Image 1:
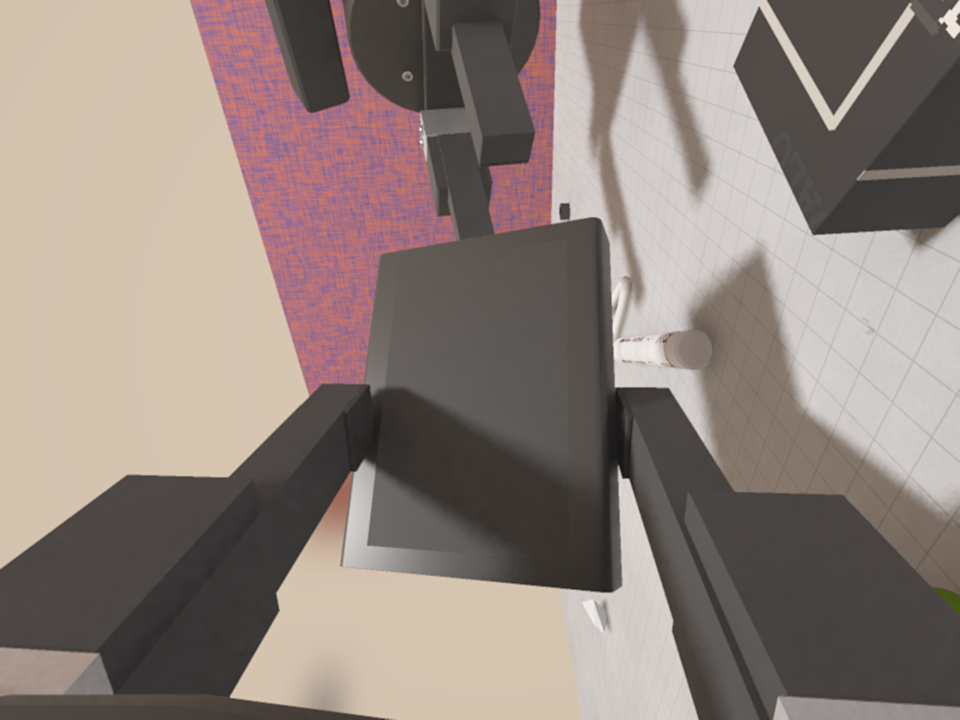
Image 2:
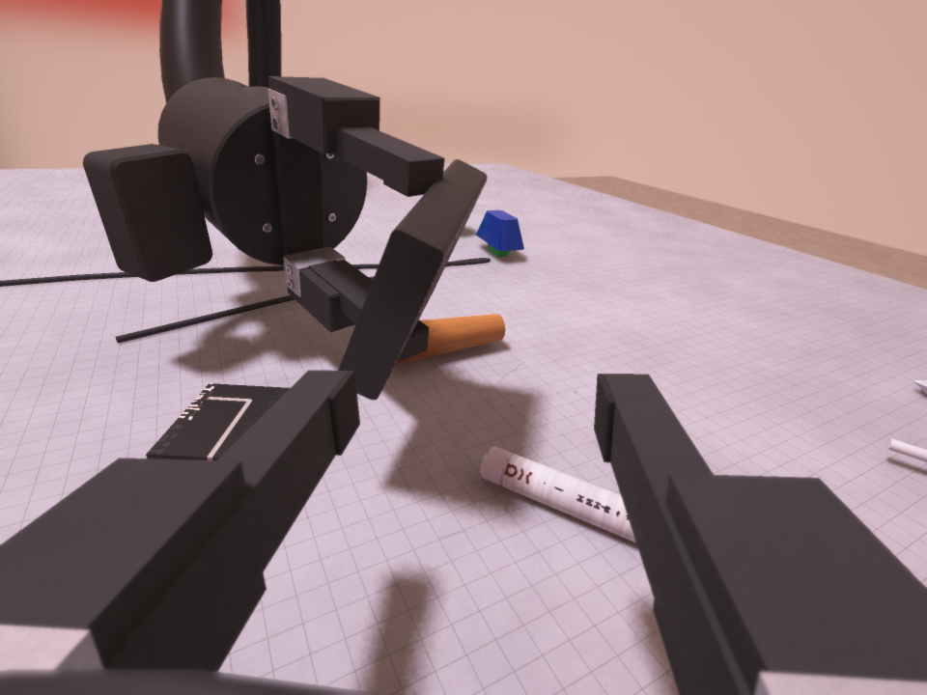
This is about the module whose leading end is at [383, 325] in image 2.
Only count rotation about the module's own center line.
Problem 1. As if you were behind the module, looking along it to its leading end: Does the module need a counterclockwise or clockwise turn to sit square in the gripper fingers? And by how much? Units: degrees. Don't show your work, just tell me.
Clockwise, 18°
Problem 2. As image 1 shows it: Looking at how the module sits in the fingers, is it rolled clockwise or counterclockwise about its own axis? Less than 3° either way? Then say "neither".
Counterclockwise
